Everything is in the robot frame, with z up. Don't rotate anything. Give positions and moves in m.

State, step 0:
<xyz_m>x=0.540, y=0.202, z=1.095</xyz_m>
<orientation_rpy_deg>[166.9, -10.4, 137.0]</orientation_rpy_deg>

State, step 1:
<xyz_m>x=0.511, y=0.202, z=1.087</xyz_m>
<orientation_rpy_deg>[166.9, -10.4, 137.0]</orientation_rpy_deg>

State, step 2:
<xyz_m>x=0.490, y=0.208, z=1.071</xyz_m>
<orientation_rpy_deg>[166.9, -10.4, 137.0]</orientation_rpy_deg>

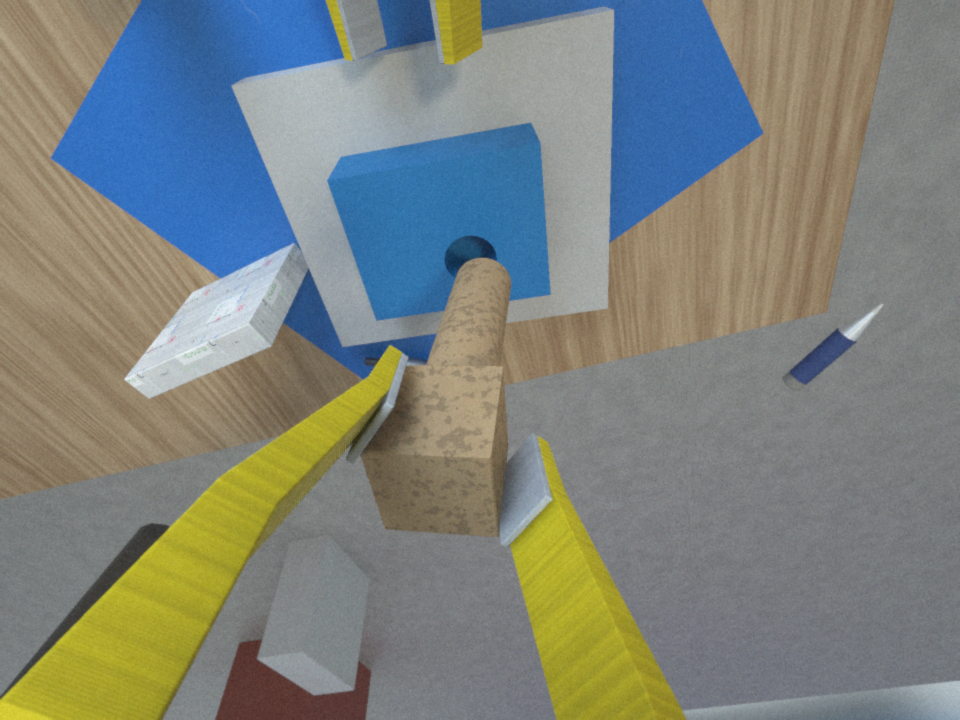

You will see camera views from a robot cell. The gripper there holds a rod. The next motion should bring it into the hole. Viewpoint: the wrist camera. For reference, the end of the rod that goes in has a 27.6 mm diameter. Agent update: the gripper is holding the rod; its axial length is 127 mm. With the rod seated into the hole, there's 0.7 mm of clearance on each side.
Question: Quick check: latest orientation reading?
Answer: [166.9, -10.4, 137.0]

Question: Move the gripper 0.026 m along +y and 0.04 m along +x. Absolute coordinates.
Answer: x=0.530, y=0.234, z=1.071

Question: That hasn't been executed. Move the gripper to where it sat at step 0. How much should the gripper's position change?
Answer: x=0.050, y=-0.006, z=0.024
